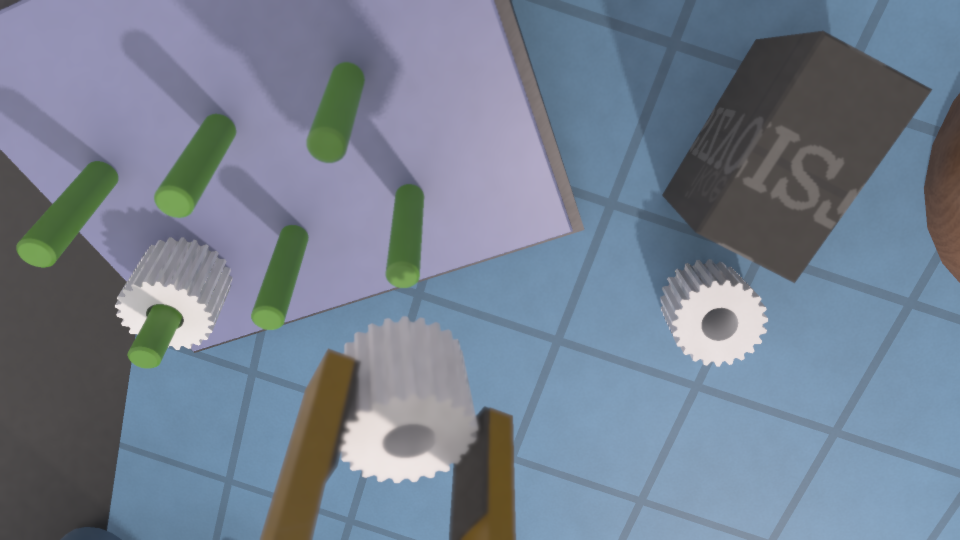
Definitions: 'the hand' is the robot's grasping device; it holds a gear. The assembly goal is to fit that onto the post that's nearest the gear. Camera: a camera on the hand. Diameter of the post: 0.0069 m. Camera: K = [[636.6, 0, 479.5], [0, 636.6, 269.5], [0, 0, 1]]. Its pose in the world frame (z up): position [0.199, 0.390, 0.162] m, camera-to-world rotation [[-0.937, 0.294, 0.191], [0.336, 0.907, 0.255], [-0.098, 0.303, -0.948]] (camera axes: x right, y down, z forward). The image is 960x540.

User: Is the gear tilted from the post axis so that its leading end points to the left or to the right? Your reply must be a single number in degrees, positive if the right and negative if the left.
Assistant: -7

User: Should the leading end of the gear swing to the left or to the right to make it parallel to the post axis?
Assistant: Right

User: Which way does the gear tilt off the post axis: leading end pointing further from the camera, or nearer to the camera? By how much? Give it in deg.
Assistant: 2° further

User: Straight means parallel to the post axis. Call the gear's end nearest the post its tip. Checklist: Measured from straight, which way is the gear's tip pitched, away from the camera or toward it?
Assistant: The tip is pitched 2° away from the camera.

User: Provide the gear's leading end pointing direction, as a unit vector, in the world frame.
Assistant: [0.13, -0.41, -0.90]

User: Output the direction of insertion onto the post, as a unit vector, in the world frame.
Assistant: [0.00, -0.38, -0.92]

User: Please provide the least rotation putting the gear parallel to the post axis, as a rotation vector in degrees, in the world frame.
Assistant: [2, 7, -3]

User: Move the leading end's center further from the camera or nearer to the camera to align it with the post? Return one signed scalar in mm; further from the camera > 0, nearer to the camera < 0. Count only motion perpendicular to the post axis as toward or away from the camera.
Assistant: -2.5

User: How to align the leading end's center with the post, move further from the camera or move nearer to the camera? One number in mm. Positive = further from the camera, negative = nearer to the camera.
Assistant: -2.5

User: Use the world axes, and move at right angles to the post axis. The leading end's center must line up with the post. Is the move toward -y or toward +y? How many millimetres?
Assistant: 2.5 mm -y
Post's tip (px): x=402, y=276
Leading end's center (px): x=401, y=362
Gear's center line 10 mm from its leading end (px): x=405, y=406
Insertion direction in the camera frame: [-0.04, -0.62, 0.78]
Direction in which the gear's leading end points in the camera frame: [-0.17, -0.61, 0.78]
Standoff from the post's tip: 21.0 mm
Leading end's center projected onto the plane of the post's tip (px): x=407, y=286
